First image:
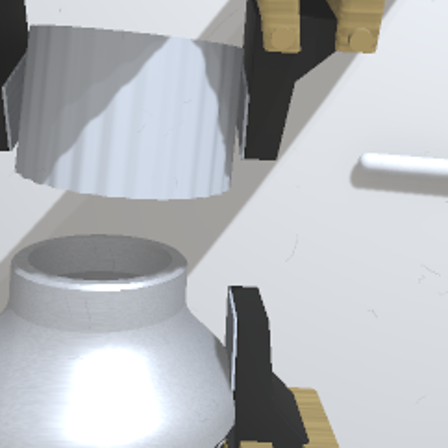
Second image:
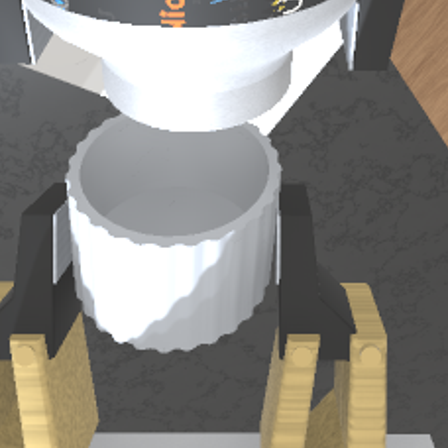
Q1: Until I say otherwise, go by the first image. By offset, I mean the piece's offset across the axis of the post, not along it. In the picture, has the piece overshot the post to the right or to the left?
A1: It has overshot to the right.

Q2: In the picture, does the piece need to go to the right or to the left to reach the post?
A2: It needs to go to the left.

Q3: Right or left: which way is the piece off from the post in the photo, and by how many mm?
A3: Right, 5 mm

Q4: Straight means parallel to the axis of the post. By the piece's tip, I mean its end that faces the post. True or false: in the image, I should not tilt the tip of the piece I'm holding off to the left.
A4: True

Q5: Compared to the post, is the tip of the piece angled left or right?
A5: Left.

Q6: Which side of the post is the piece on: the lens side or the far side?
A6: the lens side

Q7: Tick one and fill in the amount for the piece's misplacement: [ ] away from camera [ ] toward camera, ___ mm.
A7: Toward camera, 6 mm

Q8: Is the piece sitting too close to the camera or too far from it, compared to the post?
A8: Too close
